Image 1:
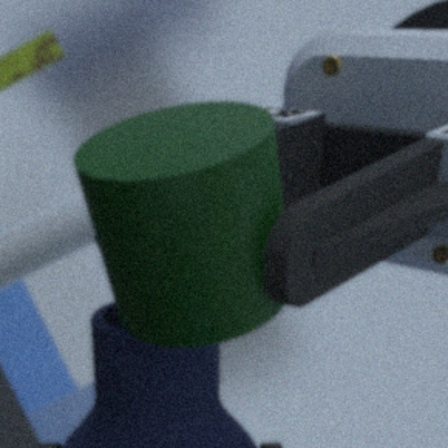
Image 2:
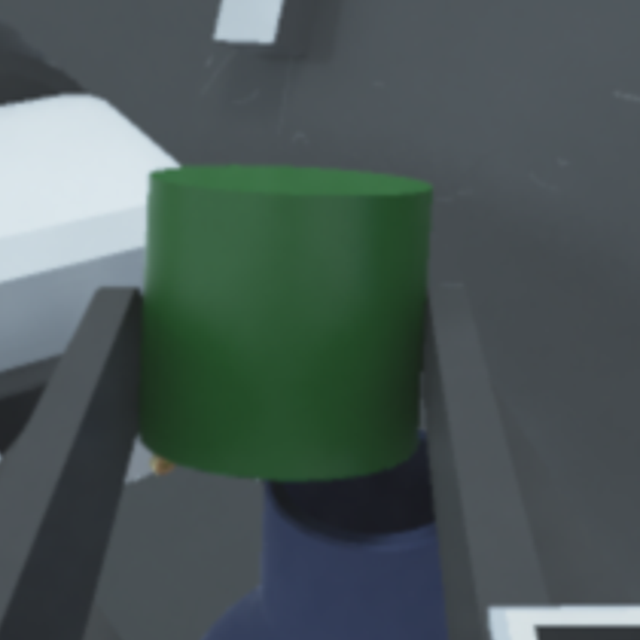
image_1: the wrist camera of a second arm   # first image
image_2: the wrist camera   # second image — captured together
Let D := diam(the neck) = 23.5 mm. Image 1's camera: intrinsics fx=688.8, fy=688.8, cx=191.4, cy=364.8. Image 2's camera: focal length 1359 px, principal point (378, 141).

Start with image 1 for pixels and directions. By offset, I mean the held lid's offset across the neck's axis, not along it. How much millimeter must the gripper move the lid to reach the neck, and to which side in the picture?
8.5 mm to the left
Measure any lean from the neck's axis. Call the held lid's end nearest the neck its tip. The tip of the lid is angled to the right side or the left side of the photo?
It is angled to the right side.
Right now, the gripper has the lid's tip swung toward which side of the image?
Right
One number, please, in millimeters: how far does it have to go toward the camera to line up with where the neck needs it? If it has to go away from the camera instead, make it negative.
-5.8 mm
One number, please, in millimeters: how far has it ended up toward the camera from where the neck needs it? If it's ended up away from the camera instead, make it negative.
+5.8 mm
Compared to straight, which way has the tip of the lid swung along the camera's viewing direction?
Away from the camera
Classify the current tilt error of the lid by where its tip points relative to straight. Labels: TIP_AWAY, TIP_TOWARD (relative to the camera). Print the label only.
TIP_AWAY
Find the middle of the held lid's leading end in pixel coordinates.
(204, 296)
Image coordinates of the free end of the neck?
(155, 314)
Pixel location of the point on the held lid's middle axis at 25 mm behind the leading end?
(175, 154)
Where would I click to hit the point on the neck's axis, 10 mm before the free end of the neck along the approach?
(154, 259)
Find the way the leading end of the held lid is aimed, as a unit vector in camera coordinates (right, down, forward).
[0.18, 0.78, 0.60]
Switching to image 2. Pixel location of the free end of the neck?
(372, 477)
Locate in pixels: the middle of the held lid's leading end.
(279, 437)
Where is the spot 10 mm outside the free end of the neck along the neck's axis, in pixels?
(378, 399)
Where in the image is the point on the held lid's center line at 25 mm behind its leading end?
(290, 204)
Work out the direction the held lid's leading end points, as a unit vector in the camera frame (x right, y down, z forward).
[-0.05, 1.00, 0.07]
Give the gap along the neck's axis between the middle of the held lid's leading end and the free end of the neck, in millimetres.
5.1 mm
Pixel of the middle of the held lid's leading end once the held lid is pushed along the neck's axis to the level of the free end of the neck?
(277, 477)
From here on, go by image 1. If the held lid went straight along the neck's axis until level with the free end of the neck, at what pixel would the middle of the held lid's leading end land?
(204, 324)
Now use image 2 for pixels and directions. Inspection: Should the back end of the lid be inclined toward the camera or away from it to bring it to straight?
The back end should be inclined 18° toward the camera.
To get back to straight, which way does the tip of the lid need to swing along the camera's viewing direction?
Away from the camera
